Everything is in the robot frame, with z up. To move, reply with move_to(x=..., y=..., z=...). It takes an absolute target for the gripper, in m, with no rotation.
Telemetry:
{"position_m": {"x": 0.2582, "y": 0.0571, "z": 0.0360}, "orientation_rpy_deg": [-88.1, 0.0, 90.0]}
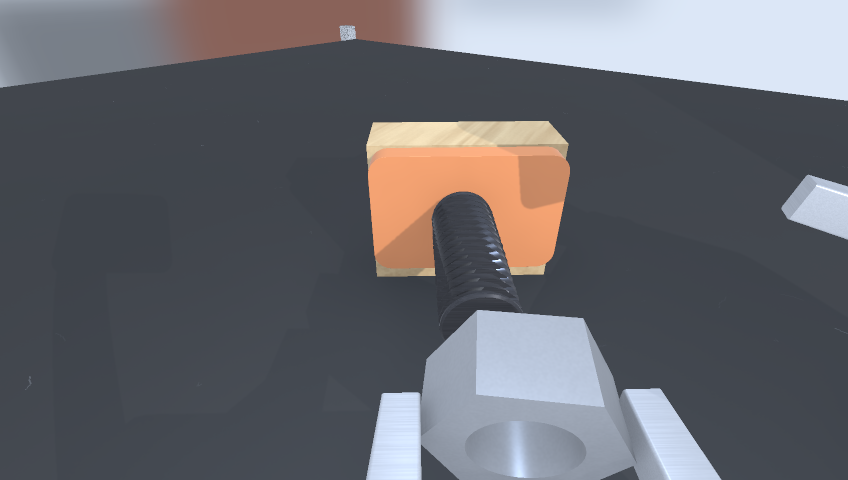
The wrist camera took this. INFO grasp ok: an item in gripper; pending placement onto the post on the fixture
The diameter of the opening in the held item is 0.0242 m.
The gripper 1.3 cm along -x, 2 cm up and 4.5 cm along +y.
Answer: move_to(x=0.2452, y=0.1021, z=0.0560)
